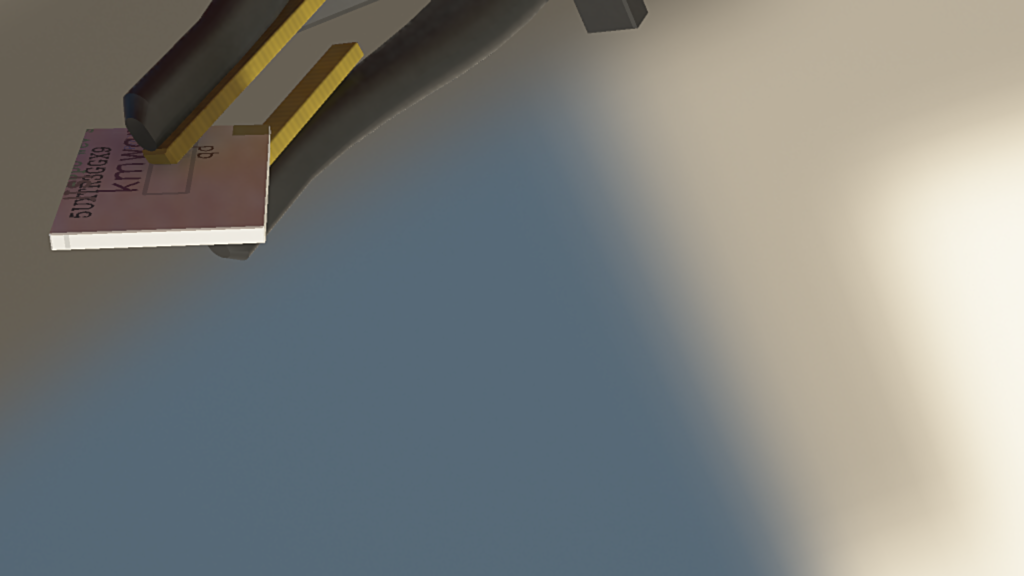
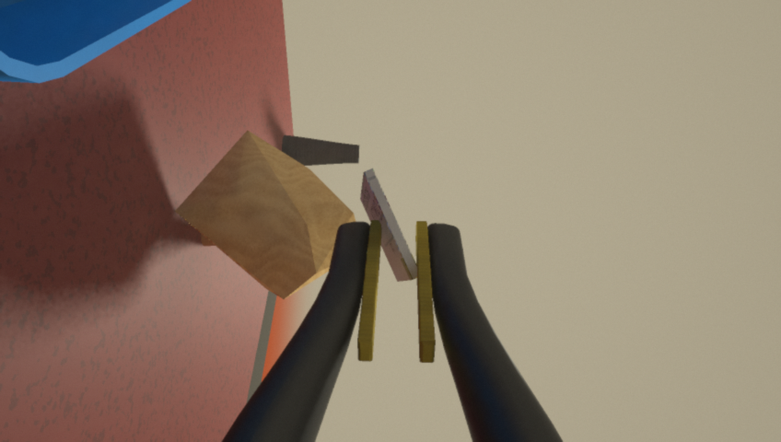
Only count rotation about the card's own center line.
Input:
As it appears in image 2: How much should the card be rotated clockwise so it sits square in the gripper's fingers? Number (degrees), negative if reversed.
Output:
+26
